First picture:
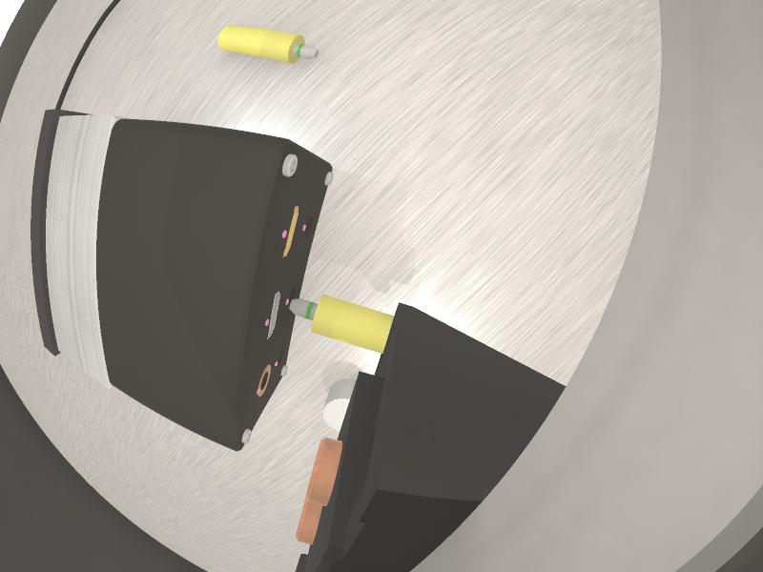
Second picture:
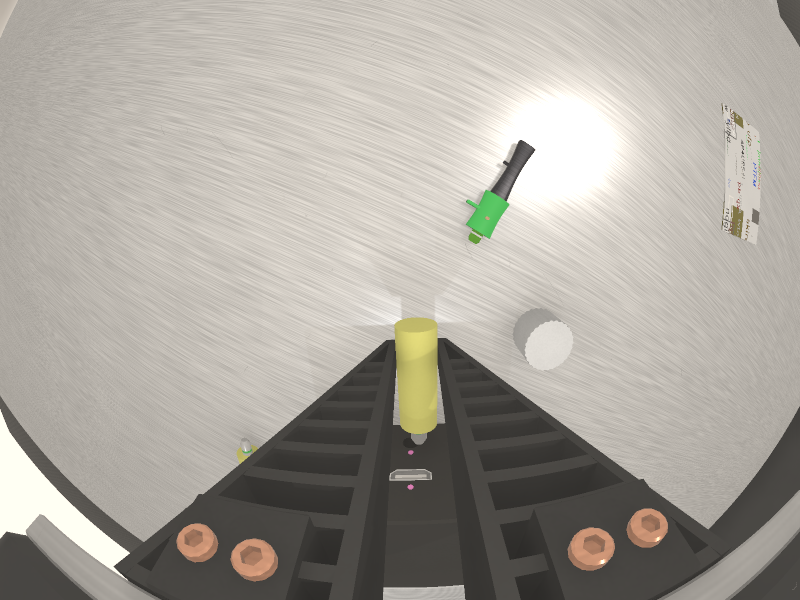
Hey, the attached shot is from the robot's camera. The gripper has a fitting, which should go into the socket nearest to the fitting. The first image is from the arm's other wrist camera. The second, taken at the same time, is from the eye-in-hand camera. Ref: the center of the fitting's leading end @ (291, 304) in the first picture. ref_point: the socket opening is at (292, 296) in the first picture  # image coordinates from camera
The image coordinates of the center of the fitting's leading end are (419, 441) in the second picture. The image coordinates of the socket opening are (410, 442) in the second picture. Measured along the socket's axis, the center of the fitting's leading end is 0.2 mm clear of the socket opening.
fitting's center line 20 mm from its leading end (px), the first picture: (343, 321)
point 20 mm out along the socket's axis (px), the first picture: (345, 312)
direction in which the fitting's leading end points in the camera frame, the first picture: [-0.95, -0.30, -0.07]
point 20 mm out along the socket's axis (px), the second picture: (408, 403)
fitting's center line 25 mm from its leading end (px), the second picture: (417, 391)
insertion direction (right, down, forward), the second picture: [0.04, 0.96, 0.28]
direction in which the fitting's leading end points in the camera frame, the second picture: [0.04, 0.96, 0.28]
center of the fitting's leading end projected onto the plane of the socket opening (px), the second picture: (419, 441)
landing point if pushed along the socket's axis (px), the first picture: (290, 304)

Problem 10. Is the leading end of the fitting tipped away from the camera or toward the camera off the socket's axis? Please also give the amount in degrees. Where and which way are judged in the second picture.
0°

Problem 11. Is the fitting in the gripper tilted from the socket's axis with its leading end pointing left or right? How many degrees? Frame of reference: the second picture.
0°

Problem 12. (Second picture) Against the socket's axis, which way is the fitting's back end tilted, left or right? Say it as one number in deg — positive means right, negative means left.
0

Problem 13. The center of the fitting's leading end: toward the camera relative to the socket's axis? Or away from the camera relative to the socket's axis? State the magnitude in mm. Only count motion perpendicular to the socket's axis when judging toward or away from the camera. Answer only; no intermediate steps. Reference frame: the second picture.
0 mm

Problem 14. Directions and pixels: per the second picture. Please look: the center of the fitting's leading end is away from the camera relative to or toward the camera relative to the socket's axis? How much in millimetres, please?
0 mm
